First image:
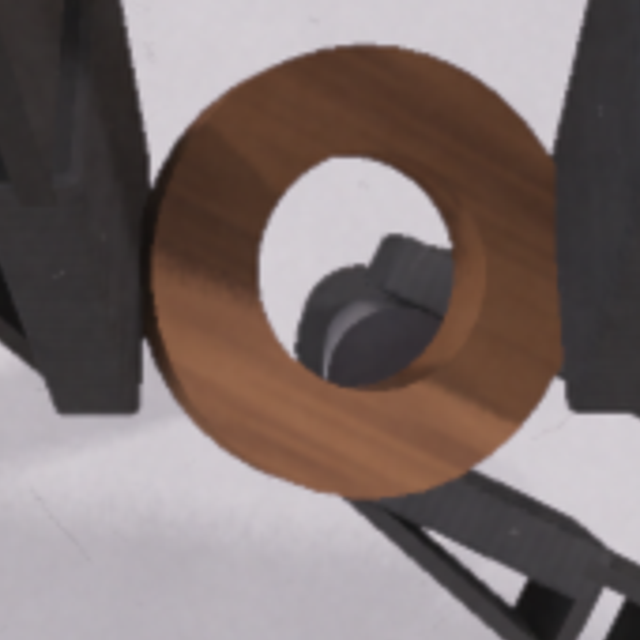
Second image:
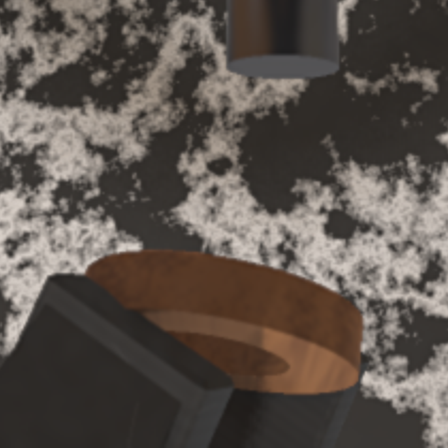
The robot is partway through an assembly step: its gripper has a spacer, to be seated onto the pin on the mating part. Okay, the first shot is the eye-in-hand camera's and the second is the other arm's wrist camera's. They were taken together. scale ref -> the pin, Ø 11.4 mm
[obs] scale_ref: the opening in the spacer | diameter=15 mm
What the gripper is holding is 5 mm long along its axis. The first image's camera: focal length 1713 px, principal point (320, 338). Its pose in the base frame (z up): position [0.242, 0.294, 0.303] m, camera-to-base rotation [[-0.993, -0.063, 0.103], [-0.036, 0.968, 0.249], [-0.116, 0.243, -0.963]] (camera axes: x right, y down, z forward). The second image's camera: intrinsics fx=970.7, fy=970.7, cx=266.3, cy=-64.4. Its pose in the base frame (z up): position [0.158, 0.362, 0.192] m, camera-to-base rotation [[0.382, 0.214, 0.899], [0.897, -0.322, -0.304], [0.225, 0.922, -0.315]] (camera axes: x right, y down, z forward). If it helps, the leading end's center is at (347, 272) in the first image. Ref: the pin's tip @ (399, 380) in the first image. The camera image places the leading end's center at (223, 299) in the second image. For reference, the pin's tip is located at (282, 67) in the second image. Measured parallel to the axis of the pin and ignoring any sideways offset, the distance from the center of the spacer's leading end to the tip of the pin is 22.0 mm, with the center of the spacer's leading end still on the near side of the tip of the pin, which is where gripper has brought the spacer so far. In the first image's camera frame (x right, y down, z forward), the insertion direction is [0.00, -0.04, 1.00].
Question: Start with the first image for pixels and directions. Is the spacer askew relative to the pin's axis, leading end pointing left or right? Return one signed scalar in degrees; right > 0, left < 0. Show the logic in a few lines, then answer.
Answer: Leading end at (347, 272)
10 mm back along its center line: (402, 270)
If it were straight, that would be at (349, 273)
The difference has a component of 52.7 px right
At about 16.81 px/mm, that's 52.7 / 16.81 = 3.1 mm
Its rear end leans asin(3.1 / 10) = 18° that way, so its leading end points left
So: -18
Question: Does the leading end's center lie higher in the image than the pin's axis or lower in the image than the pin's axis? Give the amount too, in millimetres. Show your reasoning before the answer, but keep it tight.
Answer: Leading end at (347, 272), pin at (399, 380)
Gap along the axis ≈ 22.0 mm
Pushed straight on, it lands at (342, 271)
Its miss has a component of 109.0 px up in the image
Scale that way ≈ 12.8 px/mm
Offset = 109.0 / 12.8 = 8.5 mm
So: Higher, 8.5 mm
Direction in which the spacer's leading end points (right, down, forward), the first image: [-0.31, -0.03, 0.95]
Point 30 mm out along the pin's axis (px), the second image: (281, 395)
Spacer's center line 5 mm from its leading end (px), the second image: (214, 351)
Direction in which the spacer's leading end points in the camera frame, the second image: [0.16, -0.80, 0.58]
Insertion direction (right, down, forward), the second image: [0.01, -0.94, 0.34]
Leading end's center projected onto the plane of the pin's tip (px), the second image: (228, 82)
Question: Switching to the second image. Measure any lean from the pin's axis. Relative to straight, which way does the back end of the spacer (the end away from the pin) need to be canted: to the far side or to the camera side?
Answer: Far side
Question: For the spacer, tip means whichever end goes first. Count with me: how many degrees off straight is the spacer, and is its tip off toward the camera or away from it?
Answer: 16 degrees, away from the camera.
